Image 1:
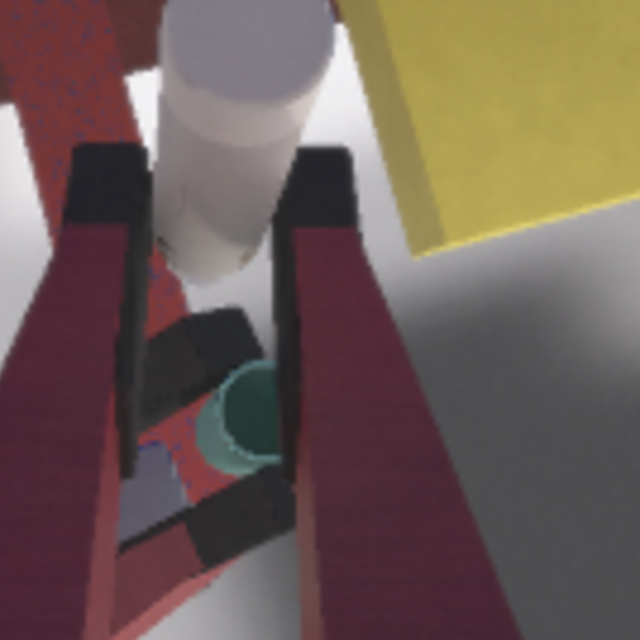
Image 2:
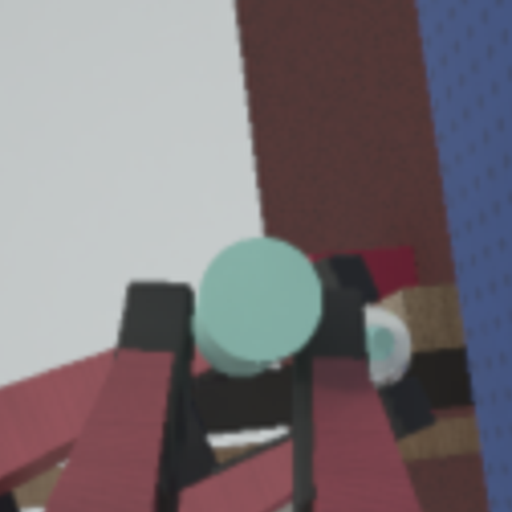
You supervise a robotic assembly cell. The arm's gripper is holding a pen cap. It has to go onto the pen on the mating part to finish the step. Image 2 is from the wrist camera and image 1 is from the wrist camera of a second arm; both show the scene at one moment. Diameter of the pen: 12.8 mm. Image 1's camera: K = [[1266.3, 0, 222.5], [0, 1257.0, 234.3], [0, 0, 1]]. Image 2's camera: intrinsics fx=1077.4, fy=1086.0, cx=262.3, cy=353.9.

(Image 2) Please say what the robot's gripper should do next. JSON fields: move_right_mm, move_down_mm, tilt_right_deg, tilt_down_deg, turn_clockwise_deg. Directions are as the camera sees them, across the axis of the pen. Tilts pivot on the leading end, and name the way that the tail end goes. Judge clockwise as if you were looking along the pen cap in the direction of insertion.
{"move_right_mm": 24.2, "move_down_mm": 1.5, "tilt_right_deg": -4, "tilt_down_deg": 0, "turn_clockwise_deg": 0}
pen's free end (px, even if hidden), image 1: (199, 263)
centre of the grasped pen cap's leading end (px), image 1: (266, 410)
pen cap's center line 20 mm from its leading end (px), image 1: (250, 422)
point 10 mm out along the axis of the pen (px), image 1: (195, 280)
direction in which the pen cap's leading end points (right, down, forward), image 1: [0.10, -0.23, -0.97]
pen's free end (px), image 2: (383, 339)
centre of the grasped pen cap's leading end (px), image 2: (240, 327)
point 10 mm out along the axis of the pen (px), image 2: (390, 334)
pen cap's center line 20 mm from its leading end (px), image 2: (249, 314)
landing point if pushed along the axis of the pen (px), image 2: (240, 330)
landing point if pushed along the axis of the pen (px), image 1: (271, 404)

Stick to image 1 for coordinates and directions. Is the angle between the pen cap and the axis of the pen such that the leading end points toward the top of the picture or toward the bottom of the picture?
down

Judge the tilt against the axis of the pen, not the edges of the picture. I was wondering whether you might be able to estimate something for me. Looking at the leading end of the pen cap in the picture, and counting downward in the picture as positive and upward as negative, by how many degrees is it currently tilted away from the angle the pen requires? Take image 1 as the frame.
+4°
